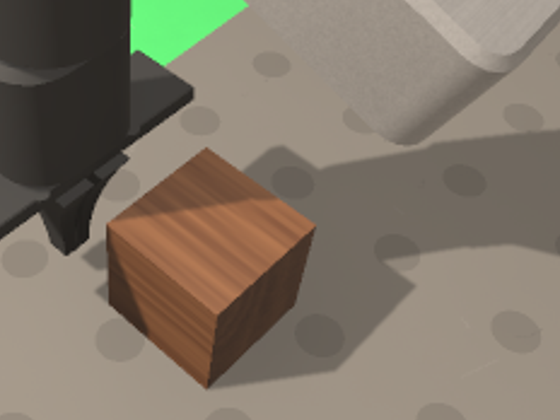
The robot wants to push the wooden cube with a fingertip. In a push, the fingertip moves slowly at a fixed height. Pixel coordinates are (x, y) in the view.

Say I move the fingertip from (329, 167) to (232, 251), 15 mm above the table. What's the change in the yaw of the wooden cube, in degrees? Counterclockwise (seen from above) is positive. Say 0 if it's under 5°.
0
